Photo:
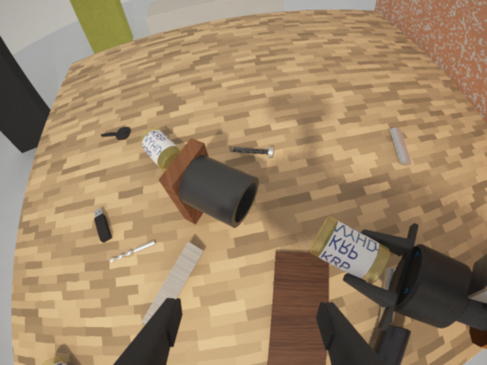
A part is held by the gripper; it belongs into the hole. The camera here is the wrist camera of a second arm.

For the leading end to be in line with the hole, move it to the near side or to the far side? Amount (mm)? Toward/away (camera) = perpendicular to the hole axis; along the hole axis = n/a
Unclear from this view: probably between 5 mm to the near side and 10 mm to the far side. A closer look or another angle would help.

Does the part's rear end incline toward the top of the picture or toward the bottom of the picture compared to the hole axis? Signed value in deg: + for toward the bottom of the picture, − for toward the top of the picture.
5

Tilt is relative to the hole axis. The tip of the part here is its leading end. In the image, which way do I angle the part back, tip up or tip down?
Tip down
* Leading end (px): [318, 233]
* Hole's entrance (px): [245, 202]
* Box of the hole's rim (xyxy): [234, 182, 256, 222]
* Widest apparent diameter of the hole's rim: 44 px
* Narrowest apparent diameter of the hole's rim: 11 px
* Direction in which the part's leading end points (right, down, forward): [-0.84, -0.46, 0.30]
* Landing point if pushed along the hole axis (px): [246, 200]
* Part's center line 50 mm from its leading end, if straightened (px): [368, 255]
